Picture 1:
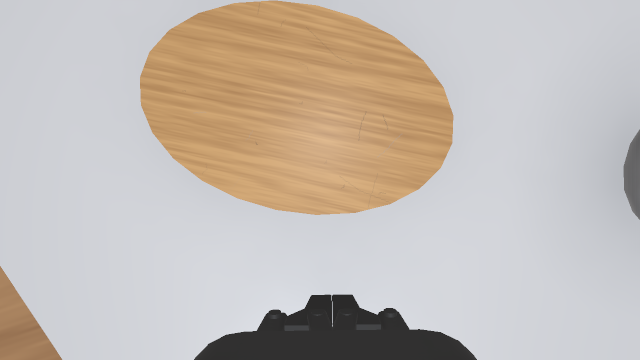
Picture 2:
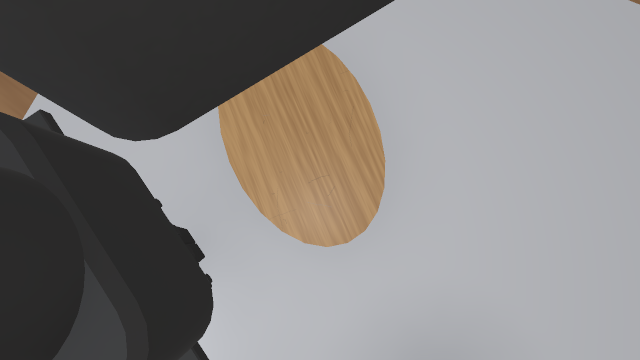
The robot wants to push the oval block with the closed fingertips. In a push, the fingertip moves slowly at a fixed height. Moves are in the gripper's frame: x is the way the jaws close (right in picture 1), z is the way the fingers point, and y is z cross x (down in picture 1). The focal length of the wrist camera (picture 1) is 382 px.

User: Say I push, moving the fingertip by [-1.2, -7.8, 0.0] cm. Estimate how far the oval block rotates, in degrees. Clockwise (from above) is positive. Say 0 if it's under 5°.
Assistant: 0

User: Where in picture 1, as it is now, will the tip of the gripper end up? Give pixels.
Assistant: [297, 119]

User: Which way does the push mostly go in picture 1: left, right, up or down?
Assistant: up

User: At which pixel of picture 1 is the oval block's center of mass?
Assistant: [298, 112]

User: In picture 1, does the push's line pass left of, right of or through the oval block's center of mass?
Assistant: Through it

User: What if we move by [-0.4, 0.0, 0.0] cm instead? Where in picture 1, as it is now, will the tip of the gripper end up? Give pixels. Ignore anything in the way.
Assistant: [322, 309]
